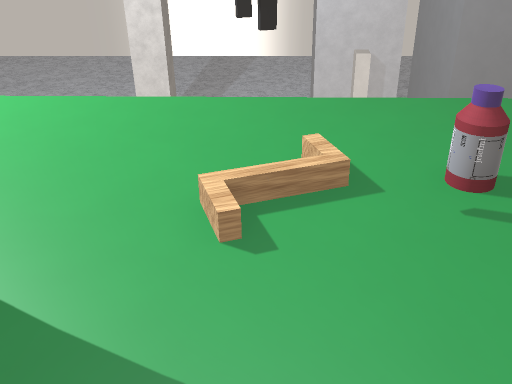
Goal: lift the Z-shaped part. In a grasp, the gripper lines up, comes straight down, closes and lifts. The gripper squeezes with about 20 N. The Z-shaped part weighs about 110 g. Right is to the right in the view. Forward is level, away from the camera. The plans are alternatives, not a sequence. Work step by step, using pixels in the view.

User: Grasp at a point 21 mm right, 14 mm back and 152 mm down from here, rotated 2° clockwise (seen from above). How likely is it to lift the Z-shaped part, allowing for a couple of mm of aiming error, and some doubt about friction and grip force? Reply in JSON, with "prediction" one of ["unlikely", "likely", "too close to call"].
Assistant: Open fingertips: (268, 165) and (287, 192)
Their height above the table: 20 mm
Way in: clear.
The fingers overlap it by 12 mm from their tips.
Width at the pads: 20 mm
Once gripped, the pads press on it head-on.
Weight: about 110 g
Center of mass: (275, 180), 1 mm horizontally from the middle of where it's gripped
The pads can hold that.
Answer: {"prediction": "likely"}

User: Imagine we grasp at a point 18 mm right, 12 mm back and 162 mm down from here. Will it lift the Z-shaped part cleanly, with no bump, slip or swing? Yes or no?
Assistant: Open fingertips: (264, 173) and (284, 200)
Their height above the table: 9 mm
Way in: clear.
The fingers overlap it by 23 mm from their tips.
Width at the pads: 20 mm
Once gripped, the pads press on it head-on.
Weight: about 110 g
Center of mass: (275, 180), 2 mm horizontally from the middle of where it's gripped
The pads can hold that.
Answer: Yes
